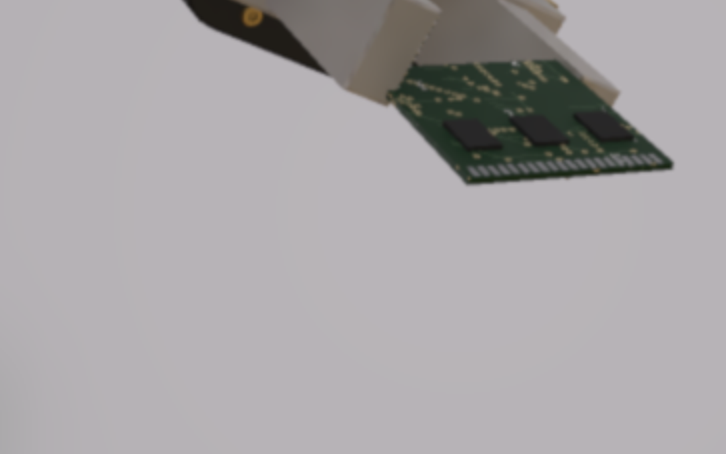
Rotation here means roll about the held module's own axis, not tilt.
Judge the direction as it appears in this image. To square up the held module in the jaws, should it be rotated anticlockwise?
no

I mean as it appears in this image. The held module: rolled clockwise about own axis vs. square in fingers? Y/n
no
